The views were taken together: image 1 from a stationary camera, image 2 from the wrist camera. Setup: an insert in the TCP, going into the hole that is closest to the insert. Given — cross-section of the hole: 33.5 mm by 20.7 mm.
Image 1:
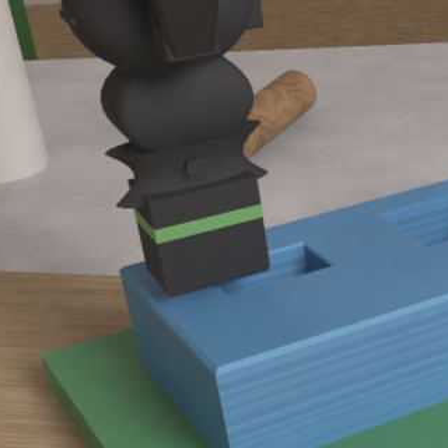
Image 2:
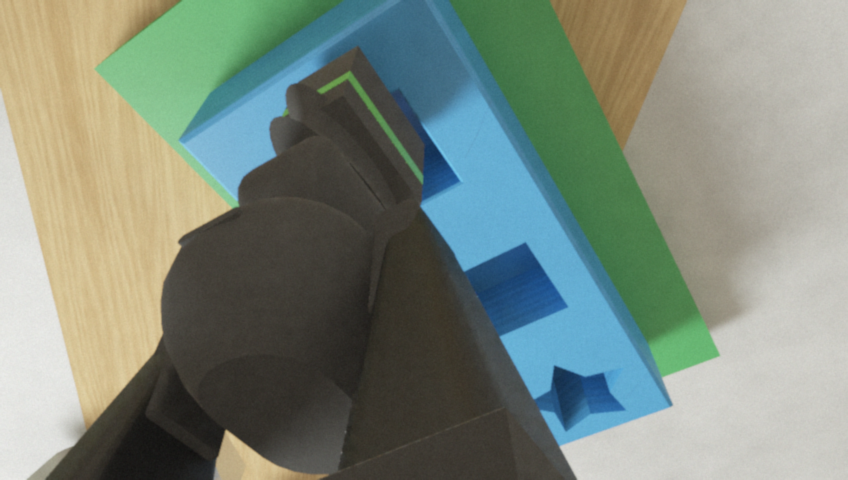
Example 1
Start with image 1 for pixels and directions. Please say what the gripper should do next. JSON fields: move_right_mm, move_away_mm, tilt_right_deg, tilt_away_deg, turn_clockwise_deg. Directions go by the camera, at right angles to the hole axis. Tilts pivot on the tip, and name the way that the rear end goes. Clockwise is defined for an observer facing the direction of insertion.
{"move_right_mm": 17.1, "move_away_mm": 5.1, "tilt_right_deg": -1, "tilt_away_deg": 2, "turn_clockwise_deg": -1}
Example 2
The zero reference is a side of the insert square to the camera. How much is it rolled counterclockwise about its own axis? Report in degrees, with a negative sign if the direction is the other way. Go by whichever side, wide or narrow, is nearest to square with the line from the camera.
+16
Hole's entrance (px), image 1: [267, 267]
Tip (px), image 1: [209, 272]
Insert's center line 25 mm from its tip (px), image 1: [195, 194]
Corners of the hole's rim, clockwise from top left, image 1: [203, 270], [303, 242], [332, 265], [229, 295]
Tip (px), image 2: [363, 111]
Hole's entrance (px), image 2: [399, 156]
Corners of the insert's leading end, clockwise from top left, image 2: [302, 81], [359, 46], [421, 140], [367, 168]
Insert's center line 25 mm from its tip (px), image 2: [352, 160]
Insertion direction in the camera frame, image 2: [-0.01, -0.60, 0.80]
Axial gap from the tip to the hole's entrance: 3.6 mm
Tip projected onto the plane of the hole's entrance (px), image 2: [364, 105]
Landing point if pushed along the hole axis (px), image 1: [211, 283]
